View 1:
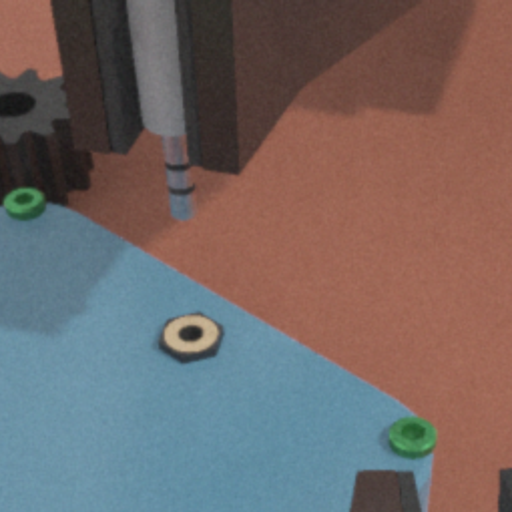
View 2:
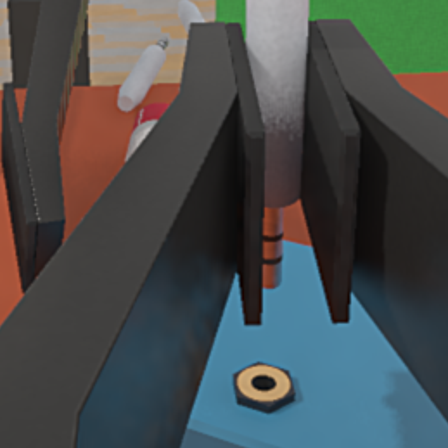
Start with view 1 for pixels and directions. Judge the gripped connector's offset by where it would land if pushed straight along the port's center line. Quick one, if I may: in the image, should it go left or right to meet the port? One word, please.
left
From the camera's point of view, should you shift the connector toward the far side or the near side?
The near side
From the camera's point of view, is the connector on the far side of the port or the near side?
The far side
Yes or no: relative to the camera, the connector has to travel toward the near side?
Yes
